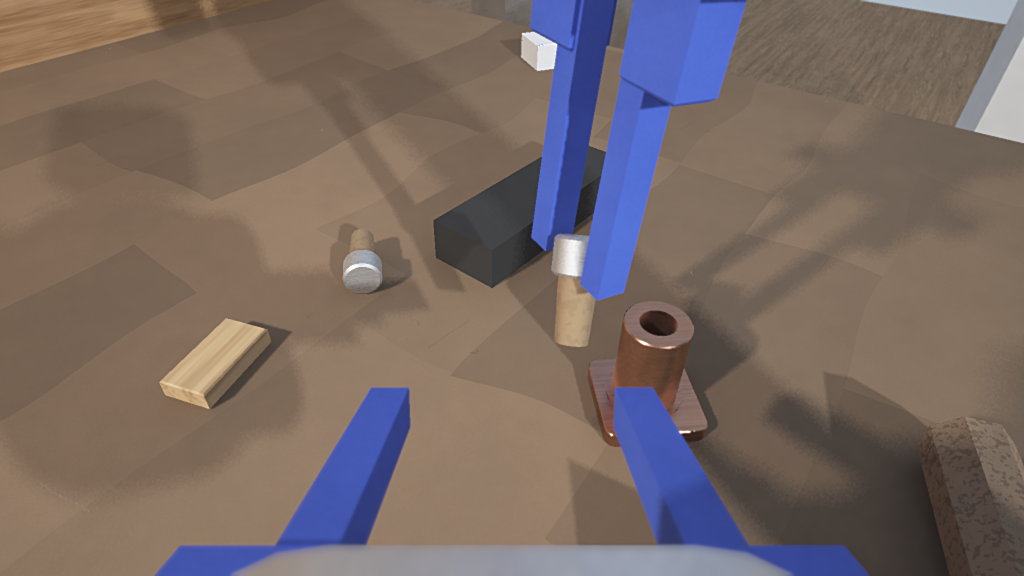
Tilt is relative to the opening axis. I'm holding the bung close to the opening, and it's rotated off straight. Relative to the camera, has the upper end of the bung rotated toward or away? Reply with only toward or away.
away

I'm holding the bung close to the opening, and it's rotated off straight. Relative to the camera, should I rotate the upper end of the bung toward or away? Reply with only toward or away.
toward

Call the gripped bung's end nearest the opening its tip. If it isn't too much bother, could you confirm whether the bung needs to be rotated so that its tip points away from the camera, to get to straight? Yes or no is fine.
Yes

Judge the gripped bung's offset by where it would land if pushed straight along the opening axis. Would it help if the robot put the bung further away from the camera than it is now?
Yes

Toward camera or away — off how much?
21 mm toward the camera.

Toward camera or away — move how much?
21 mm away from the camera.

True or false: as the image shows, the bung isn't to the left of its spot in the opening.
False

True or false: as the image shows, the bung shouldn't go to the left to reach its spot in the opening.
True

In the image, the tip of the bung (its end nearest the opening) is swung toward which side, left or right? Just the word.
right
